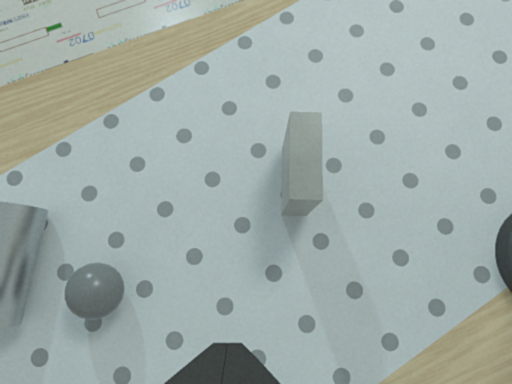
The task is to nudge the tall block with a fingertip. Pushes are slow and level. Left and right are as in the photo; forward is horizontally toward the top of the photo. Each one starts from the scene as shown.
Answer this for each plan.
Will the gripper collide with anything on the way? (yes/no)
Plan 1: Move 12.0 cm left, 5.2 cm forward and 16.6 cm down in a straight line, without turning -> yes
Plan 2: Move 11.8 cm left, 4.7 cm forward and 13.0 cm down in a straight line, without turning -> no
